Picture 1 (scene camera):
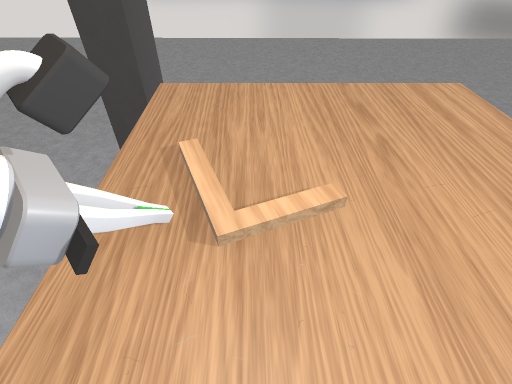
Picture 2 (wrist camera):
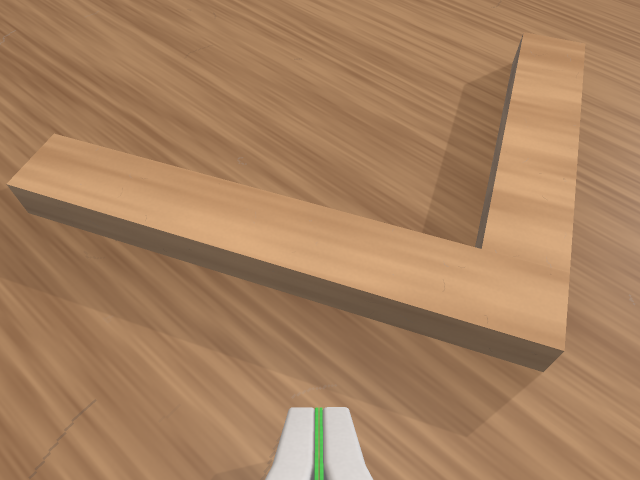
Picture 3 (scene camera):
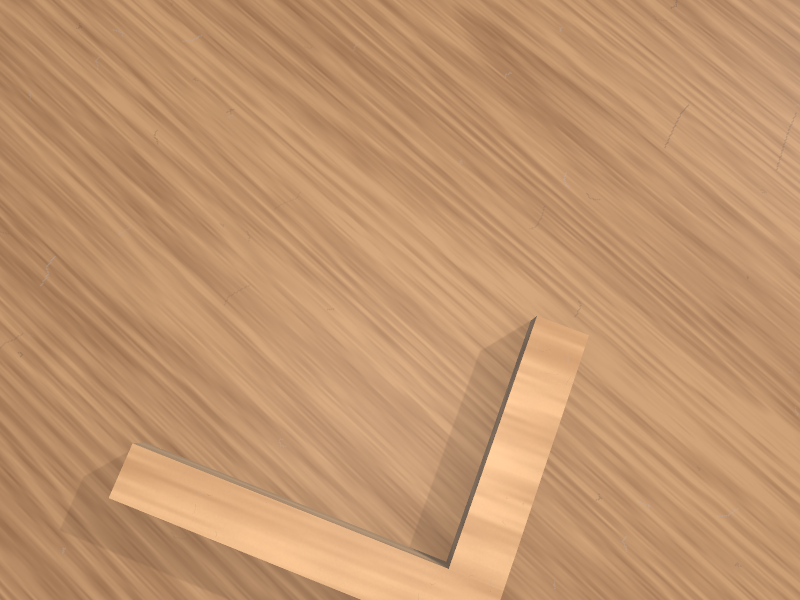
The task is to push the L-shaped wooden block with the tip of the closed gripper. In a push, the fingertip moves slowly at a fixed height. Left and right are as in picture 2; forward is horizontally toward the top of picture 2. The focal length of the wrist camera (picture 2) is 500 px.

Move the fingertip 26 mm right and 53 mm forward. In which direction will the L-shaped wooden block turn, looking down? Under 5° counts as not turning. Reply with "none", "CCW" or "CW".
CCW

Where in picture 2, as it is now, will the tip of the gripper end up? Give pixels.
[413, 224]

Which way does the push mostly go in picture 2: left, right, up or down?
up

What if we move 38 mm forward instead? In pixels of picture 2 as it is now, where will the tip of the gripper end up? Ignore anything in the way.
[319, 272]

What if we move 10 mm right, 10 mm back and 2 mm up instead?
[368, 478]

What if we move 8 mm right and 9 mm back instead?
[358, 472]
